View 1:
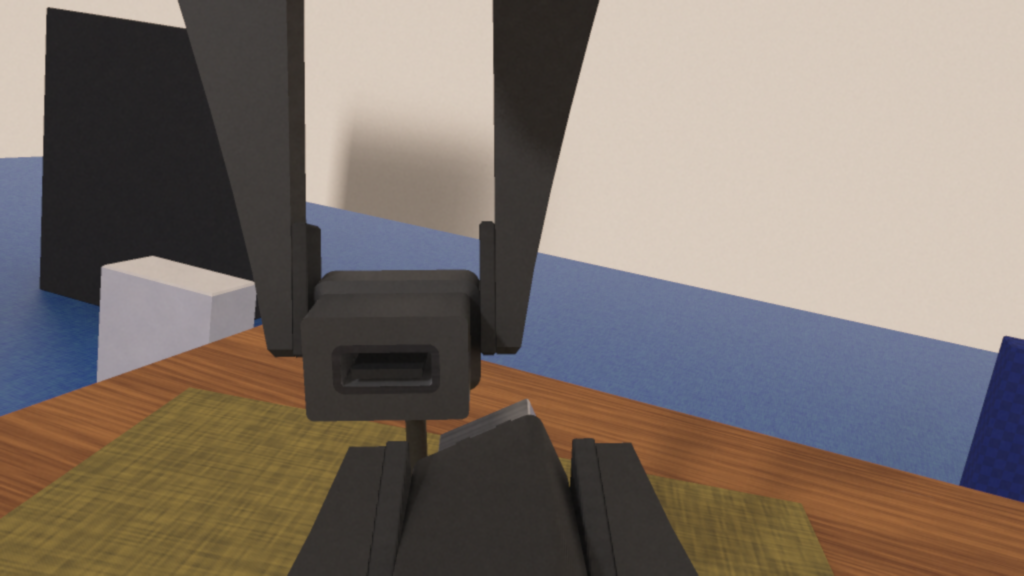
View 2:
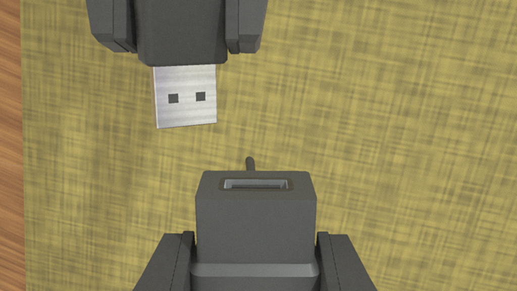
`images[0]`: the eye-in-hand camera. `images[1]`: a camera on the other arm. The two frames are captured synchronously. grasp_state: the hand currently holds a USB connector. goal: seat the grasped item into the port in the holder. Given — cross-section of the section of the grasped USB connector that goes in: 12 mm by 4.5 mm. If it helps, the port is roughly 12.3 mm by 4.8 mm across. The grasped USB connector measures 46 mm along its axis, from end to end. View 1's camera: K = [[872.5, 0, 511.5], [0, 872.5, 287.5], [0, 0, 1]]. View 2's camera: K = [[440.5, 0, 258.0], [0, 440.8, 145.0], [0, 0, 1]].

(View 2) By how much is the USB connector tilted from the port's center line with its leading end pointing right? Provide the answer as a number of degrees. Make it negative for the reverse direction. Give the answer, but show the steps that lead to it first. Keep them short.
Leading end at (185, 123)
20 mm back along its center line: (180, 18)
If it were straight, that would be at (180, 18)
The difference has a component of 0.0 px left
At about 5.49 px/mm, that's 0.0 / 5.49 = 0.0 mm
Its back end leans asin(0.0 / 20) = 0° that way
Answer: 0

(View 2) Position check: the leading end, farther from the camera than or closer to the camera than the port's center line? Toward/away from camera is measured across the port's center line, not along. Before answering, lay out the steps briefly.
View 2: leading end at (185, 123), port at (256, 184)
View 1: leading end at (490, 431), port at (386, 369)
Let g be the gap along the axis, d the offset away from view 2's camera, and s the offset to the right in view 2
s ≈ -13.6 mm
In view 2 it looks 11.8 mm out along the axis: 0.92 g + 0.38 d + 0.03 s = 11.8
In view 1 it looks 3.2 mm out along the axis: 0.34 g + 0.85 d + 0.4 s = 3.2
Solving: g = 10.9 mm, d = 5.8 mm
Answer: Farther

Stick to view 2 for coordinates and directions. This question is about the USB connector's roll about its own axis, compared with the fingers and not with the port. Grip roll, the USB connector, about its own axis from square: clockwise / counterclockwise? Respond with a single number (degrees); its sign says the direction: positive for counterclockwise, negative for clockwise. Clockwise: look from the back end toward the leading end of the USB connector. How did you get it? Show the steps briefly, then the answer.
Across its leading end, its midline runs from (154, 126) to (214, 121)
Square in the fingers, that would run from (155, 123) to (215, 124)
So it's rolled about 23° counterclockwise
Answer: 23

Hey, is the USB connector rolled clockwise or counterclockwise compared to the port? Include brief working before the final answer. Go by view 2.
Across its leading end, its midline runs from (154, 126) to (214, 121)
Matched to the port, that would run from (155, 123) to (215, 124)
So it's rolled about 23° counterclockwise
Answer: Counterclockwise
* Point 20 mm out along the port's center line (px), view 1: (366, 427)
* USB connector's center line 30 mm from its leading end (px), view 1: (491, 561)
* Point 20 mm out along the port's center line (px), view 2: (256, 81)
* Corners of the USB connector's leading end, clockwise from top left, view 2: (152, 124), (210, 118), (217, 123), (157, 129)
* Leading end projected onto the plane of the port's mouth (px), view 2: (187, 175)
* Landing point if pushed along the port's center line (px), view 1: (490, 399)

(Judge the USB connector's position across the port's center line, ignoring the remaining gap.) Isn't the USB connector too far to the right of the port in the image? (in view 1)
Yes

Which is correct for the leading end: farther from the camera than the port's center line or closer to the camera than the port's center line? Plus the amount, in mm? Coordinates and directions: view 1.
Farther, 2.1 mm
